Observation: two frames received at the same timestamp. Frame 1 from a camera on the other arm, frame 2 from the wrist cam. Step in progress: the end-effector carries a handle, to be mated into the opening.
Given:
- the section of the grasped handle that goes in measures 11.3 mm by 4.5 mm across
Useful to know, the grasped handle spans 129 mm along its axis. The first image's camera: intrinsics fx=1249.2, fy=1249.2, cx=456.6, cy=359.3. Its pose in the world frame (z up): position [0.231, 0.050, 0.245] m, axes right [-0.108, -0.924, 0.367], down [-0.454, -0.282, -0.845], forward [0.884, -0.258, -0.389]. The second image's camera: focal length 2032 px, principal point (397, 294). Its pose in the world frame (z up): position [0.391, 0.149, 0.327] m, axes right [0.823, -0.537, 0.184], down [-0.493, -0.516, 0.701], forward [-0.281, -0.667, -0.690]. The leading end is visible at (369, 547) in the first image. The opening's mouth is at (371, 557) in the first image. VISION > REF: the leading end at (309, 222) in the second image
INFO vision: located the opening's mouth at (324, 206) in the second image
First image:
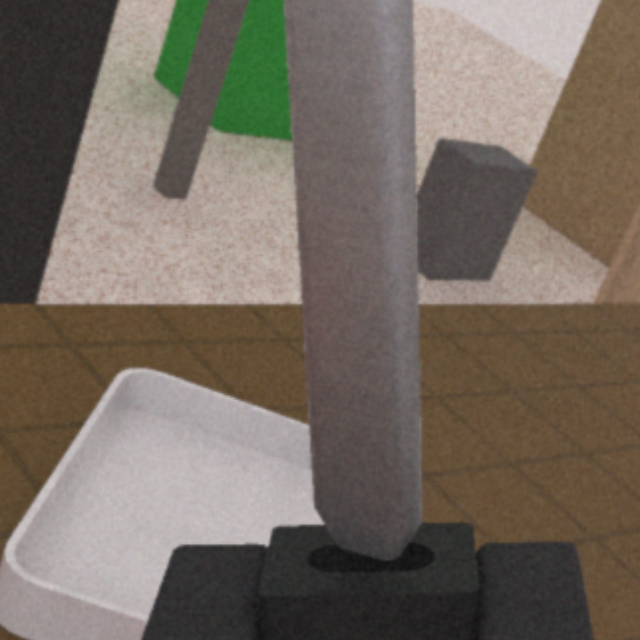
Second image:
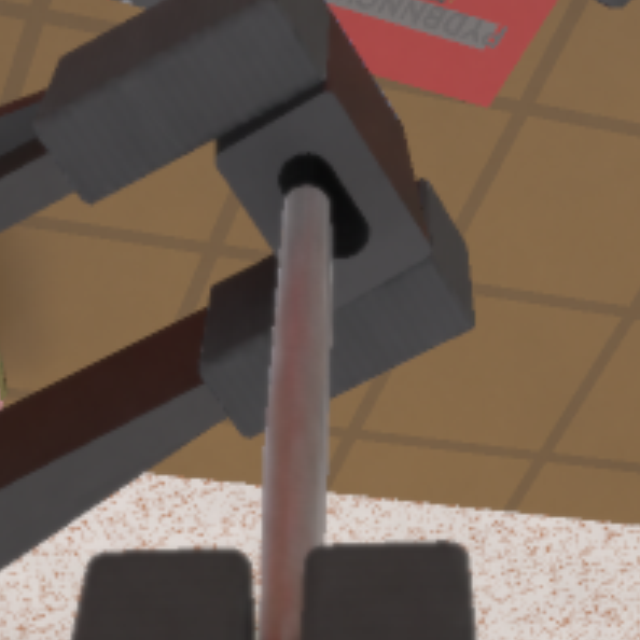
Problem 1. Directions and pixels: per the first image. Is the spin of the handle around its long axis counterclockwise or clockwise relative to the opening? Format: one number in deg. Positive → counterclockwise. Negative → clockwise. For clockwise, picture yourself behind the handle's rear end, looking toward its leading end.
-29

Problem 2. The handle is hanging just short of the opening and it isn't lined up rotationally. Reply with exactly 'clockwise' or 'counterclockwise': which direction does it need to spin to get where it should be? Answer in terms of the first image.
counterclockwise

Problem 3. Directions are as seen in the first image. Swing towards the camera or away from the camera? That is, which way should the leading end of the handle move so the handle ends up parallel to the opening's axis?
Towards

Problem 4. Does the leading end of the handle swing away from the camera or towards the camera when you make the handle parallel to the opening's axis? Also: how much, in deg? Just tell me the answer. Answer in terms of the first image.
Towards, 4°

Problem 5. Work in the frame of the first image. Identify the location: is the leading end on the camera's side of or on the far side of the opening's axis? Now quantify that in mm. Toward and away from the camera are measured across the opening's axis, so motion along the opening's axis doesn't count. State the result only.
Camera's side, 1.8 mm

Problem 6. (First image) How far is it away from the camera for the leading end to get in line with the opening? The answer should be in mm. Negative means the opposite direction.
+1.8

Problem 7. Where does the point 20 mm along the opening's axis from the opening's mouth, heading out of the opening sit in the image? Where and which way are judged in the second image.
(332, 286)

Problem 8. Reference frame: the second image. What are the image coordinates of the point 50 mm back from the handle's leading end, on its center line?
(295, 480)

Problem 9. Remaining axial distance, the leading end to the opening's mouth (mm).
2.1 mm

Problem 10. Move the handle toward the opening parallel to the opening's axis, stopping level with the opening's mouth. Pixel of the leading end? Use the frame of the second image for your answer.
(308, 214)

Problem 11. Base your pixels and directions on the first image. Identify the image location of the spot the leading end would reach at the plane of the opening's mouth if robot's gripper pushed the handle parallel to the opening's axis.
(369, 566)

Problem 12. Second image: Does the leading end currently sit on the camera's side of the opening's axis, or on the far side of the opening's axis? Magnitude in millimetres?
Far side, 0.7 mm
